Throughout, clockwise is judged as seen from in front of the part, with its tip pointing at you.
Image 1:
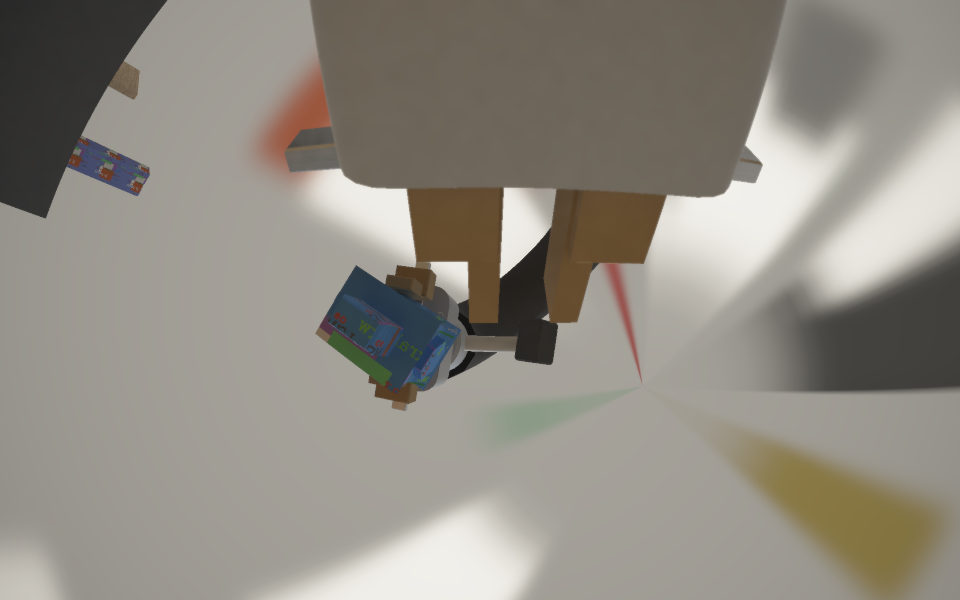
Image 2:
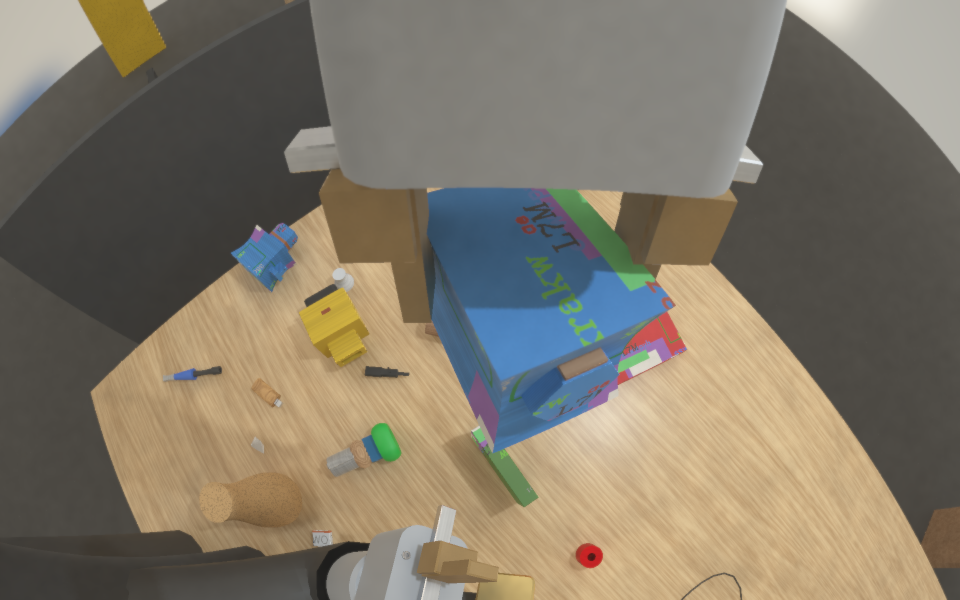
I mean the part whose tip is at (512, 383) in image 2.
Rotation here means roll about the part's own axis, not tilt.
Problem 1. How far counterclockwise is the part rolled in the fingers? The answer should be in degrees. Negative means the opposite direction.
-23.3
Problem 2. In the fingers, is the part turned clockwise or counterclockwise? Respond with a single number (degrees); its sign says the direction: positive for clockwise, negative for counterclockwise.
23.3
